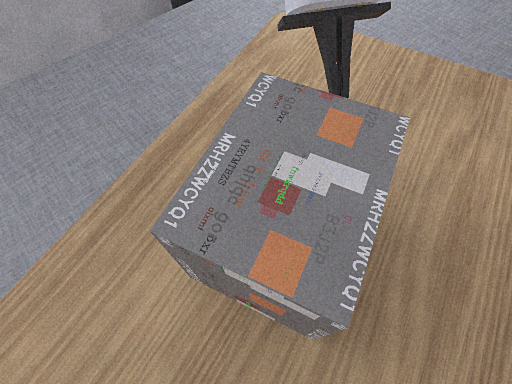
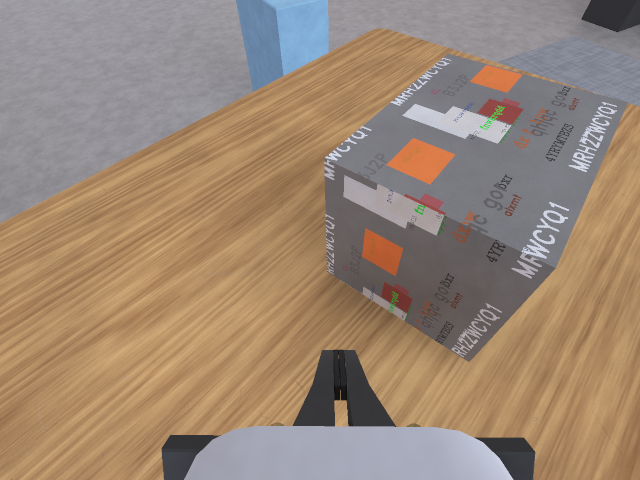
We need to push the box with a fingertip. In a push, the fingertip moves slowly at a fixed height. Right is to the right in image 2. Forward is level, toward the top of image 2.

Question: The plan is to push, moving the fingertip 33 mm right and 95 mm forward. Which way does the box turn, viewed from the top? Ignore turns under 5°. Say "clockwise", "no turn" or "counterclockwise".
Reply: clockwise

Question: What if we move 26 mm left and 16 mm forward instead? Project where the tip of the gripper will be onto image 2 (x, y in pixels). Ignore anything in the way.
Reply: (284, 323)

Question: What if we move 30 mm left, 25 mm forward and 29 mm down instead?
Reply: (284, 331)
